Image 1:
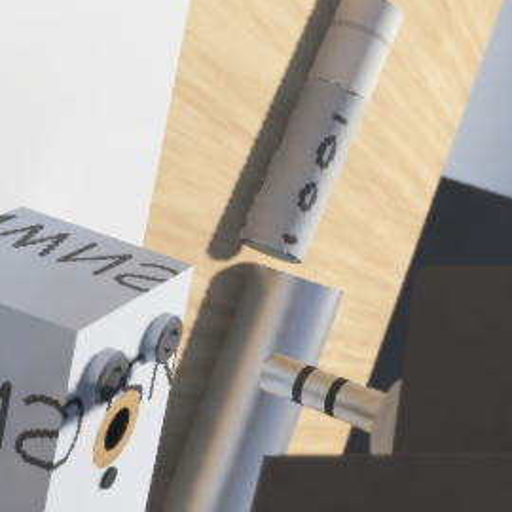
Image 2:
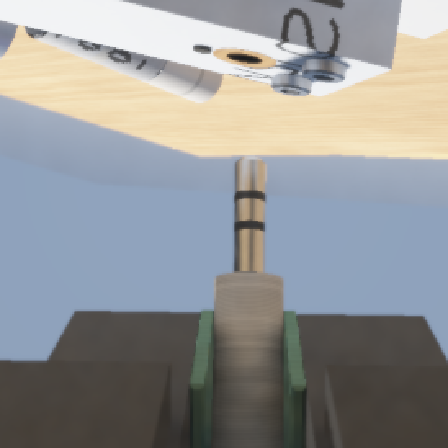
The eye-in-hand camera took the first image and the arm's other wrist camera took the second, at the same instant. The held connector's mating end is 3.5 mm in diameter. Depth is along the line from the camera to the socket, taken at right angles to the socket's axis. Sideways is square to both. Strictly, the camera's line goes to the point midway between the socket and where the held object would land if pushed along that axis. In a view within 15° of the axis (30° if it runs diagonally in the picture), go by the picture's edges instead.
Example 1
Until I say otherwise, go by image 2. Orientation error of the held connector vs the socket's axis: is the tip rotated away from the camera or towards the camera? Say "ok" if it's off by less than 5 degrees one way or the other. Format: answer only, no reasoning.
away
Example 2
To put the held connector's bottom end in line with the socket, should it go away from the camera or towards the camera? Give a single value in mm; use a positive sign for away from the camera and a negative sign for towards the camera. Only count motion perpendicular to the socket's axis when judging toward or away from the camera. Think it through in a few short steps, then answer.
Image 2: tip at [250, 159], socket at [244, 58]
Image 1: tip at [266, 369], socket at [116, 428]
Let g be the gap along the axis, d the offset away from image 2's camera, and s the offset to the right in image 2
s ≈ 2.4 mm
In image 2 it looks 11.3 mm out along the axis: 0.97 g + 0.25 d = 11.3
In image 1 it looks -9.3 mm across the axis (down is positive): -0.78 d - 0.63 s = -9.3
Solving: g = 9.1 mm, d = 10.0 mm
So: -10.0
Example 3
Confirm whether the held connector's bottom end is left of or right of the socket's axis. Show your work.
Tip at [250, 159], socket at [244, 58]
Gap along the axis ≈ 9.1 mm
Pushed straight in, it lands at [262, 82]
Its miss has a component of 21.9 px right
Scale that way ≈ 8.96 px/mm
Offset = 21.9 / 8.96 = 2.4 mm
So: right
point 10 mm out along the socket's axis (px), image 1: [217, 467]
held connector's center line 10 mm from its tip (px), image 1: [356, 404]
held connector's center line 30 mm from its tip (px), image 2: [247, 427]
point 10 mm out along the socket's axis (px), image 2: [229, 148]
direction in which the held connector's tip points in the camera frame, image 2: [0.02, -0.95, 0.31]
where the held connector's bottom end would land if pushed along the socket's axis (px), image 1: [179, 338]
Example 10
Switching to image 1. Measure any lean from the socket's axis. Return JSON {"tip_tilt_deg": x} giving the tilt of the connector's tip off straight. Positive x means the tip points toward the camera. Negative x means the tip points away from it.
{"tip_tilt_deg": -12}
